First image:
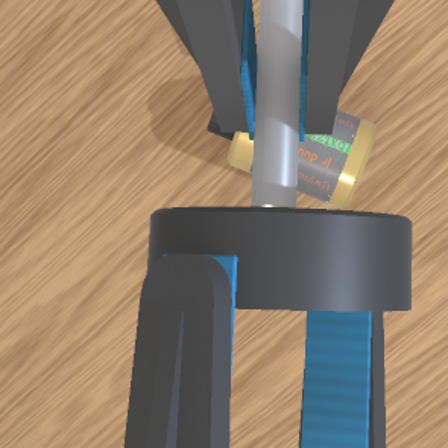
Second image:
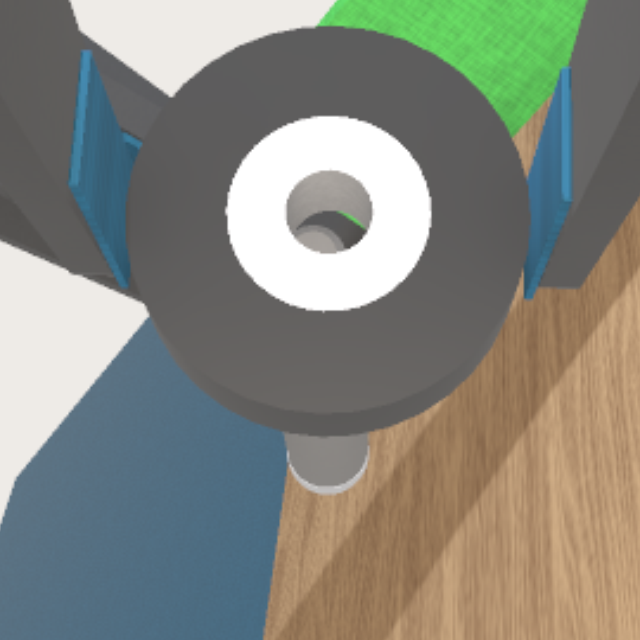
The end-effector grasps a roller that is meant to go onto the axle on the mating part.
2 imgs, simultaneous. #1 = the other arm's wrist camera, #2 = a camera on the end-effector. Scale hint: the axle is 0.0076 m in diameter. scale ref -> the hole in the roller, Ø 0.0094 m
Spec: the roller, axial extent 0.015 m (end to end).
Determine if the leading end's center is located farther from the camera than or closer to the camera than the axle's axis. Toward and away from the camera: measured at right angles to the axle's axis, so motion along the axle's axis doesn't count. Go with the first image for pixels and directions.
farther
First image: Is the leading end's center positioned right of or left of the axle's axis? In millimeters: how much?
right, 2 mm
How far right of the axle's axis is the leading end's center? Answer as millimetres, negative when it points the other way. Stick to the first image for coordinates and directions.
+2
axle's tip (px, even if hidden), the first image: (273,213)
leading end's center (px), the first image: (282,214)
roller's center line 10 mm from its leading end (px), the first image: (280,276)
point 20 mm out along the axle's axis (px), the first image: (268,338)
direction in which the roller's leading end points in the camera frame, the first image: [0.03, -0.98, 0.22]
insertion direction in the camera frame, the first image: [0.03, -0.98, 0.22]
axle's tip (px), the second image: (312,254)
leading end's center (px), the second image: (330,249)
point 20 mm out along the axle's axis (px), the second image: (308,201)
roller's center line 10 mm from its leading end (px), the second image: (329,224)
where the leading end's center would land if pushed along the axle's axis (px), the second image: (330,249)
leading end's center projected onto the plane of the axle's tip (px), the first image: (282,213)
